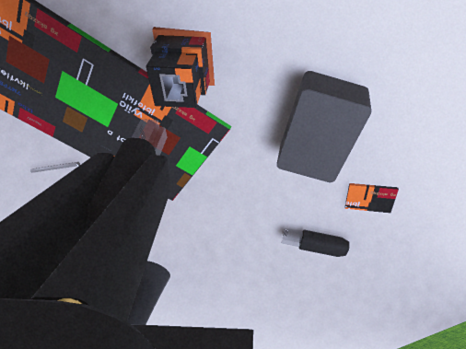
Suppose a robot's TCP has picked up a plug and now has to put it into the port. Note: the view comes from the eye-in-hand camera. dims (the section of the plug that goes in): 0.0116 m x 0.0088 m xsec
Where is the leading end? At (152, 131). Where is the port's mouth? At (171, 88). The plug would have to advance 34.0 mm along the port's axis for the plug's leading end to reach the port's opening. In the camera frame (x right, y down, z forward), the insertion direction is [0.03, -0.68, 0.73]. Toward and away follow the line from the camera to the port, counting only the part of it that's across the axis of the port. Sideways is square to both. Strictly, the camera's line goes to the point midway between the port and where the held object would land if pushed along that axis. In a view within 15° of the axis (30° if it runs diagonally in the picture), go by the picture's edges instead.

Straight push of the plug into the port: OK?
Yes. It's lined up and straight, so slide it straight in.
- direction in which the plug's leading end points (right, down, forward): [0.03, -0.68, 0.73]
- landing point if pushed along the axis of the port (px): (172, 88)
